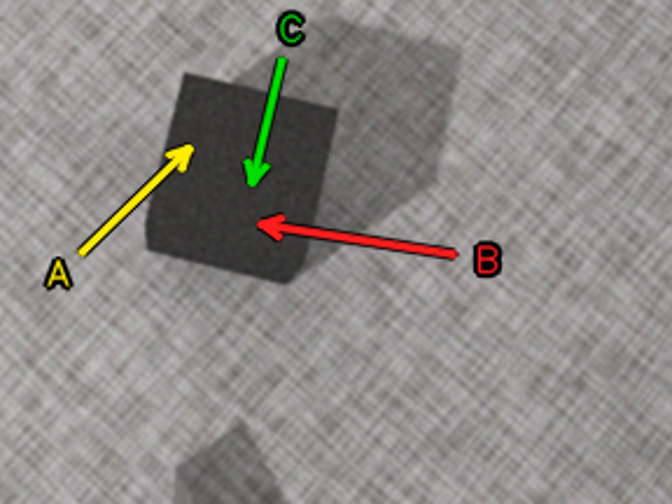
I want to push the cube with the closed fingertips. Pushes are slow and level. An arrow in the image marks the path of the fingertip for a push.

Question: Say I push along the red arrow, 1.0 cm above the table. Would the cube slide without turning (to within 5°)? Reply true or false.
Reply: false
